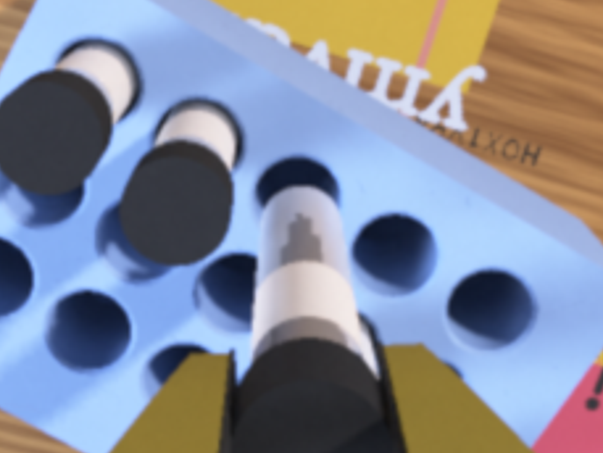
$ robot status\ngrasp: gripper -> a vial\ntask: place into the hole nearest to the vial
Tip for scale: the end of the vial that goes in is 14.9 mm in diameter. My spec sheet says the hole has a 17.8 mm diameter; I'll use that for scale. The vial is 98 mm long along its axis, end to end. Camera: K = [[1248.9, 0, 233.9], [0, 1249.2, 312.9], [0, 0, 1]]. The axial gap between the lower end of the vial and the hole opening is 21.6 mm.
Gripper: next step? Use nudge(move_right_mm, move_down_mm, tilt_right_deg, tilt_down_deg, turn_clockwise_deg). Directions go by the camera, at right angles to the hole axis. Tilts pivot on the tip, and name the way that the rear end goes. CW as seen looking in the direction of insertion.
nudge(-0.4, 0.9, 0, 0, 0)
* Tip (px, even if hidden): [301, 224]
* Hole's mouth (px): [297, 201]
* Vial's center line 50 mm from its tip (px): [304, 312]
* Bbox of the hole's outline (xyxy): [253, 157, 341, 243]
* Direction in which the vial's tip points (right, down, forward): [0.04, -0.33, 0.94]
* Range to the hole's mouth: 25.3 cm
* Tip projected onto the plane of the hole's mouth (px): [299, 196]
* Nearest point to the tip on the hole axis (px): [298, 229]
